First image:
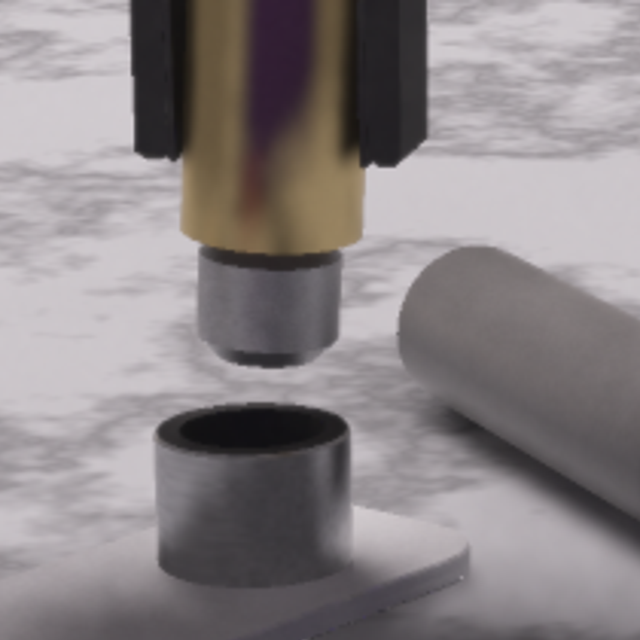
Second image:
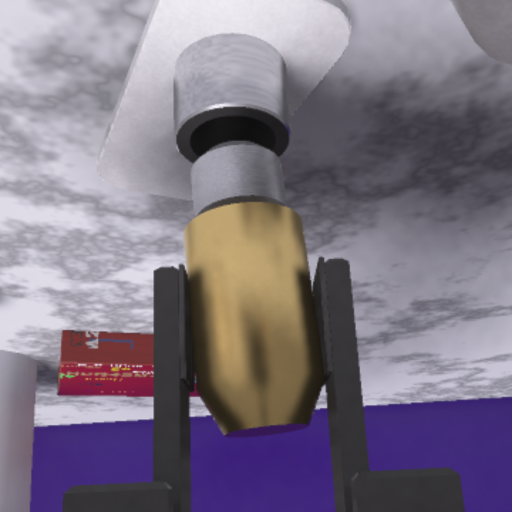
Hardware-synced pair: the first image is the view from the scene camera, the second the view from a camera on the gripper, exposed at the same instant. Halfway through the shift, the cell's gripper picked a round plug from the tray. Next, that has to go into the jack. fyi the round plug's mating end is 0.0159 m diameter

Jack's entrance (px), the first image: (251, 428)
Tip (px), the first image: (266, 354)
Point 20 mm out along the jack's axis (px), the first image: (246, 250)
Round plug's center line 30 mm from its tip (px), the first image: (277, 86)
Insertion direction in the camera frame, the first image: [0.03, 0.93, 0.38]
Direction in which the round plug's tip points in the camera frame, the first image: [-0.04, 0.92, 0.39]
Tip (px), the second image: (234, 159)
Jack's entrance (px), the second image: (233, 142)
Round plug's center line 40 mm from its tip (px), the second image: (260, 381)
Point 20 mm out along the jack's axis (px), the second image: (236, 239)
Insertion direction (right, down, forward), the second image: [-0.05, -0.96, 0.29]
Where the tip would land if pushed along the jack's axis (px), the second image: (233, 124)
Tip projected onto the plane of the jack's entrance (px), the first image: (268, 415)

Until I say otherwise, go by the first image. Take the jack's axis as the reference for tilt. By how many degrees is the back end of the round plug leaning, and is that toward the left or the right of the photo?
4°, toward the right.

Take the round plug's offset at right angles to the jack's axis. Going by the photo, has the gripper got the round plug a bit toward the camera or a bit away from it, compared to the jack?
A bit away from the camera, 5.1 mm.

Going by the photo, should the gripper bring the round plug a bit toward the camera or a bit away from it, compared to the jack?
A bit toward the camera, 5.1 mm.

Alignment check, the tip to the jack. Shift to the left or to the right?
Left

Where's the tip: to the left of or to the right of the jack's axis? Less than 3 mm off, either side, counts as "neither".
neither

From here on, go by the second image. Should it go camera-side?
No.

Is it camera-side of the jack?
Yes.
